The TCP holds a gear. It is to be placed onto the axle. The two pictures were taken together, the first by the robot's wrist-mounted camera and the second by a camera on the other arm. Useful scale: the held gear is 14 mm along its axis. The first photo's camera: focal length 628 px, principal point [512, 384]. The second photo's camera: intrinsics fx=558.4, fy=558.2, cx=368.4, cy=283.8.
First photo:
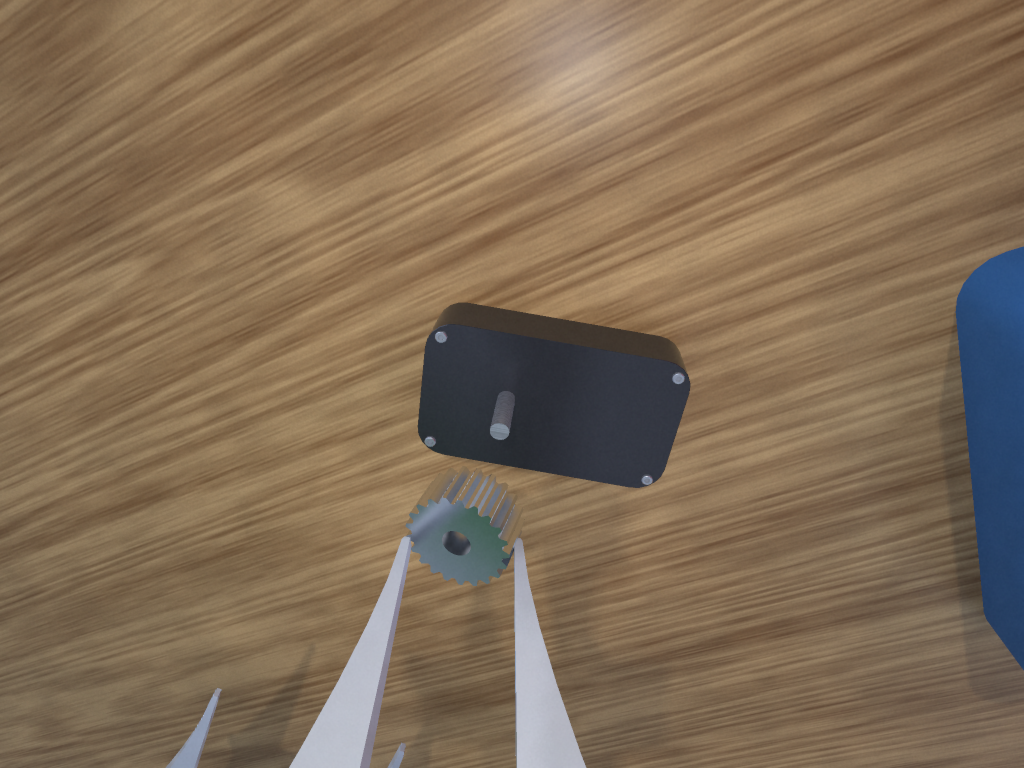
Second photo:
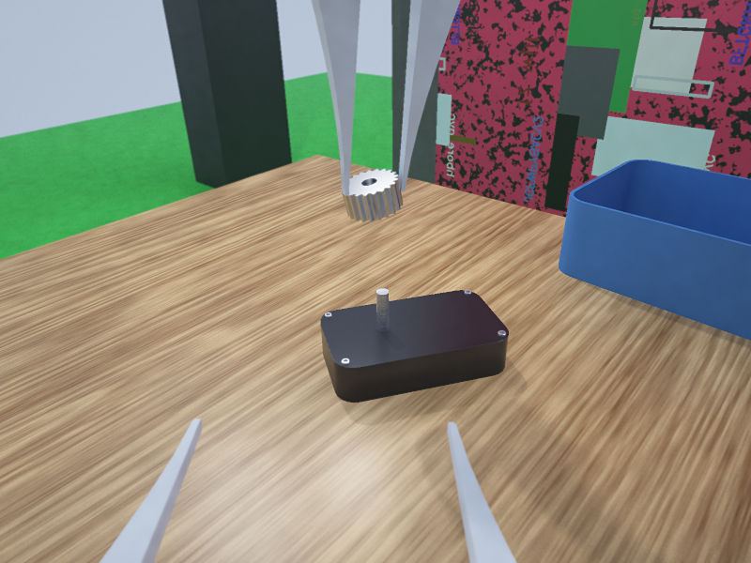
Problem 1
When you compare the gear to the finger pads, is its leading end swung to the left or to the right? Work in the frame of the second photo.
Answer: Right

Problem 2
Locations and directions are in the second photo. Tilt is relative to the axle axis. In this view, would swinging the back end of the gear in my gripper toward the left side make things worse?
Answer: Yes

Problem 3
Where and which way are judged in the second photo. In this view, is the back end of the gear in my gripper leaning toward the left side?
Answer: Yes

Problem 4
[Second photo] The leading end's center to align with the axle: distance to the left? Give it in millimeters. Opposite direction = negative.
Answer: -2.8

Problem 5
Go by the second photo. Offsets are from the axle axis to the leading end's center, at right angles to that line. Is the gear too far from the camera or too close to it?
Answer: Too far from the camera, by 2.6 mm.

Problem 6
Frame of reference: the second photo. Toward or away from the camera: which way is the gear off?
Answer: Away from the camera

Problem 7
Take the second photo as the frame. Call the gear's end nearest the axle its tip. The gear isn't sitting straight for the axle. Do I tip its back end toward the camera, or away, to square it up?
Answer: Away

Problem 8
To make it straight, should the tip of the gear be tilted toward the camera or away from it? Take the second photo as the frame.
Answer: The tip should be tilted 5° toward the camera.
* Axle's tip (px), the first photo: [499, 431]
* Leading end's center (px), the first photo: [475, 509]
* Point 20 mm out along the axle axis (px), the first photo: [492, 466]
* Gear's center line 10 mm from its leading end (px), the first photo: [461, 534]
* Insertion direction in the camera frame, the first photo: [0.09, -0.46, 0.88]
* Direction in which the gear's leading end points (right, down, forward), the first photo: [0.29, -0.44, 0.85]
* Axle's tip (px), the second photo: [382, 291]
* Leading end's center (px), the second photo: [375, 207]
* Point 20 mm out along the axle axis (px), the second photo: [381, 257]
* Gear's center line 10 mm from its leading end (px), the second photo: [370, 188]
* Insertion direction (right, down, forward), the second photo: [0.03, 0.87, 0.50]
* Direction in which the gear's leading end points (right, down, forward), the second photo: [0.21, 0.80, 0.56]
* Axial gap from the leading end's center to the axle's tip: 45.5 mm
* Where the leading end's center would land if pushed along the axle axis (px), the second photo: [376, 289]
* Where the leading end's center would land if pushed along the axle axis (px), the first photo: [494, 422]
